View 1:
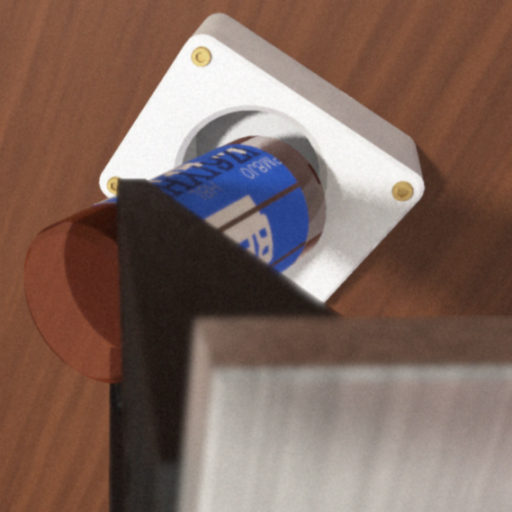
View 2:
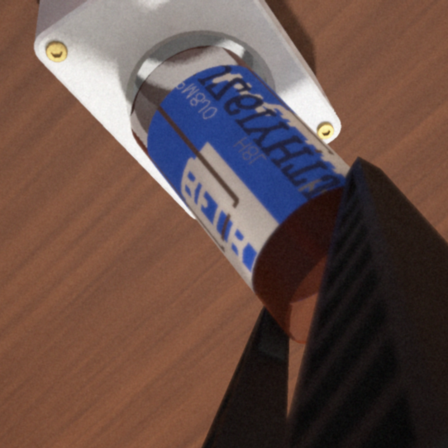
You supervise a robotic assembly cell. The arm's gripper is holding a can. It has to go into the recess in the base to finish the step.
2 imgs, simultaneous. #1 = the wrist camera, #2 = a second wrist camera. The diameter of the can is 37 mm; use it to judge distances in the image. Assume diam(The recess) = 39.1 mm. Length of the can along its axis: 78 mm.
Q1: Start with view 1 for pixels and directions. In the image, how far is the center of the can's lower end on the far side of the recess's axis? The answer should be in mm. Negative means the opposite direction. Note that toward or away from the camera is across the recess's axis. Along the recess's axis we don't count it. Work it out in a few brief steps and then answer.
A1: View 1: leading end at [266, 199], recess at [248, 179]
View 2: leading end at [189, 101], recess at [203, 101]
Let g be the gap along the axis, d the offset away from view 1's camera, and s the offset to the right in view 1
s ≈ 6.3 mm
In view 1 it looks 4.0 mm out along the axis: 0.36 g + 0.93 d - 0.03 s = 4.0
In view 2 it looks -0.9 mm out along the axis: 0.45 g - 0.62 d - 0.64 s = -0.9
Solving: g = 8.6 mm, d = 1.2 mm
So: 1.2
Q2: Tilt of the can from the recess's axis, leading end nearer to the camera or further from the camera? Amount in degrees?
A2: nearer, 4 degrees
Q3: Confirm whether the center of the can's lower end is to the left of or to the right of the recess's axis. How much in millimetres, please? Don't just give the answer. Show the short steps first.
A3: Leading end at [266, 199], recess at [248, 179]
Gap along the axis ≈ 8.6 mm
Pushed straight in, it lands at [268, 188]
Its miss has a component of 22.6 px to the right
Scale that way ≈ 3.59 px/mm
Offset = 22.6 / 3.59 = 6.3 mm
So: right, 6.3 mm
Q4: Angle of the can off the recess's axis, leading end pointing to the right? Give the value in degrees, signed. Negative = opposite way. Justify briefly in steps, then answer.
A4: Leading end at [266, 199]
50 mm back along its center line: [158, 261]
If it were straight, that would be at [246, 281]
The difference has a component of 90.9 px to the left
At about 4.42 px/mm, that's 90.9 / 4.42 = 20.6 mm
Its rear end leans asin(20.6 / 50) = 24° that way, so its leading end points to the right
So: 24
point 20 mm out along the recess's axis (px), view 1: [240, 205]
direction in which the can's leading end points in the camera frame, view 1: [0.67, -0.34, 0.66]
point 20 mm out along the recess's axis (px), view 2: [211, 134]
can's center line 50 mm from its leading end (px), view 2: [289, 213]
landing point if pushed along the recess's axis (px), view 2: [186, 87]
